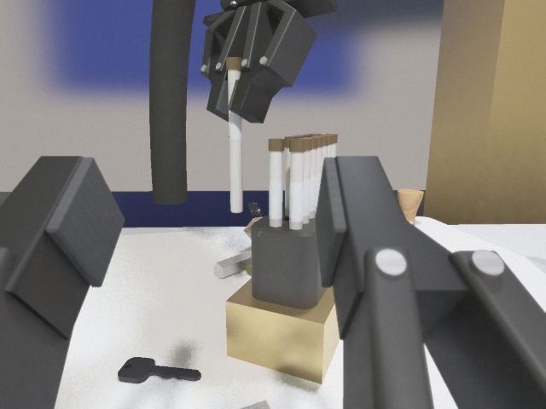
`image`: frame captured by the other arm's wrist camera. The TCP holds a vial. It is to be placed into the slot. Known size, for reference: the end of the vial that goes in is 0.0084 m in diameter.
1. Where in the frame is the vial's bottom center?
(236, 211)

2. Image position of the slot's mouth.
(283, 219)

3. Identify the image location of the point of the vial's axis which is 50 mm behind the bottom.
(235, 137)

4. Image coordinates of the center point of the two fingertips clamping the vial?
(234, 116)

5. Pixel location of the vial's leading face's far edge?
(237, 209)

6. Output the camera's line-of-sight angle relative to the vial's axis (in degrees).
75 degrees

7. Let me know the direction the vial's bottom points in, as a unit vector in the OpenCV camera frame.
[0.00, 0.98, 0.21]

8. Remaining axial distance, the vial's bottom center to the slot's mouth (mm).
4.9 mm

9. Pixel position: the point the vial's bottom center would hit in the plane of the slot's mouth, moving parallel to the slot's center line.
(236, 218)

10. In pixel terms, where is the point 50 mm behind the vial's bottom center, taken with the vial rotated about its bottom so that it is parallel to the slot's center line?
(235, 137)

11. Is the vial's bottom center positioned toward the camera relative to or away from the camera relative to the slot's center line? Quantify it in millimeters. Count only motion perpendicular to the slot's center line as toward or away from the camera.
Unclear from this view: probably between 2.0 mm toward and 8.0 mm away. A closer look or another angle would help.
